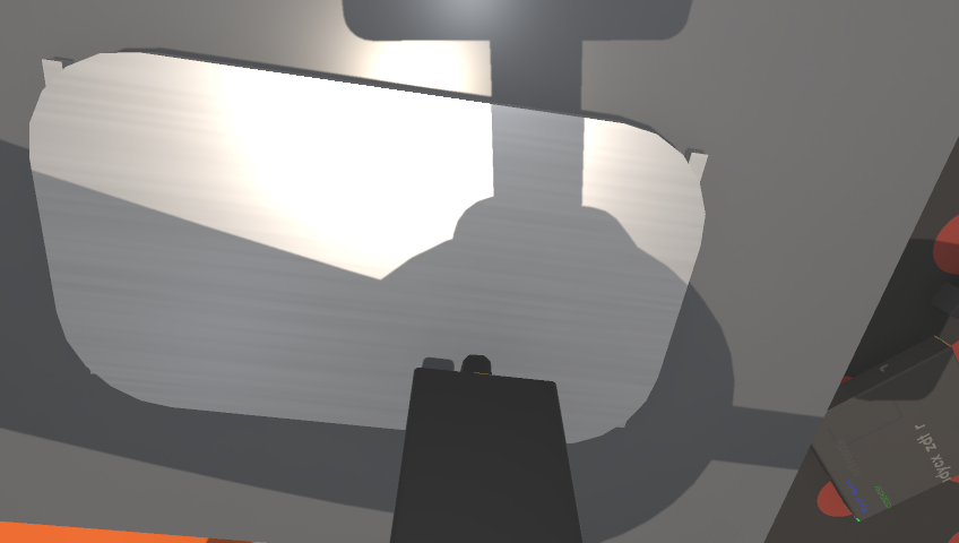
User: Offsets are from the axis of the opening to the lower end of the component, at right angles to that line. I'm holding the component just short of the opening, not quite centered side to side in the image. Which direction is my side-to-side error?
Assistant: Rightward.
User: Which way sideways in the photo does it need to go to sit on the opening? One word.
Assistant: left
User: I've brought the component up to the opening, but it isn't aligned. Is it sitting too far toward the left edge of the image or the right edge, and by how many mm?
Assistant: The right edge, 7 mm
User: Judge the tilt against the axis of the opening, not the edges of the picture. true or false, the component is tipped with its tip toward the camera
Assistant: true
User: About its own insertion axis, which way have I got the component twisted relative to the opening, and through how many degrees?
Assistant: Counterclockwise, through 4.1 degrees.
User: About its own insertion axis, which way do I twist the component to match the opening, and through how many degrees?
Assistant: Clockwise, through 4.1 degrees.
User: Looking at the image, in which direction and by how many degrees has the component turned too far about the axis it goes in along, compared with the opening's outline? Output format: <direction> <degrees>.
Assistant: counterclockwise 4.1
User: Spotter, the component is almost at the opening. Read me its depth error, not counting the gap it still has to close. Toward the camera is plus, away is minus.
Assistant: +5 mm
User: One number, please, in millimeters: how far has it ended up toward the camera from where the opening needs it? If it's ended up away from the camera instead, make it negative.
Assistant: +5 mm
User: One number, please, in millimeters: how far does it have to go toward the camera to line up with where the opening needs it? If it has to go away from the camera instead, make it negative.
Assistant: -5 mm
